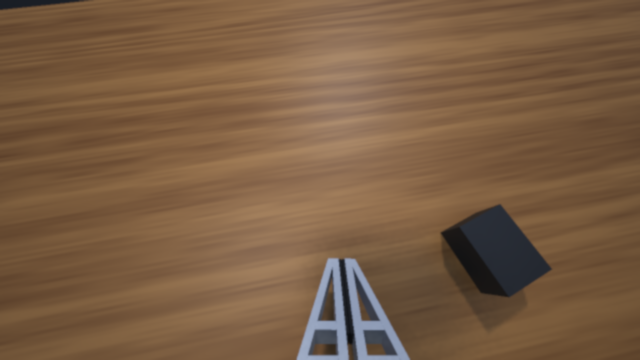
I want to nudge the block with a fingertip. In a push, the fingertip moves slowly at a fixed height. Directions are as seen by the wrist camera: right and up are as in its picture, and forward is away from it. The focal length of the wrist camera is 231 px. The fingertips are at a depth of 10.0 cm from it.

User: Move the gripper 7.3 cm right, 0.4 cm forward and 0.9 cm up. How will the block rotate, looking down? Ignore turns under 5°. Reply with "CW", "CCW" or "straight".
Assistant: CW
